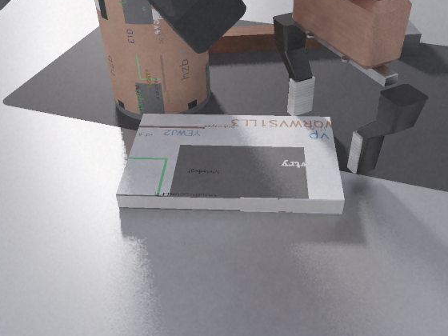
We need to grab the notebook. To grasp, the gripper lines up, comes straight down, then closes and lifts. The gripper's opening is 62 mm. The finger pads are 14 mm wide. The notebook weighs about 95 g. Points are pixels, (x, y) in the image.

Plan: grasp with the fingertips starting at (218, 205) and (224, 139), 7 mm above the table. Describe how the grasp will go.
A finger hits the notebook on the way in.
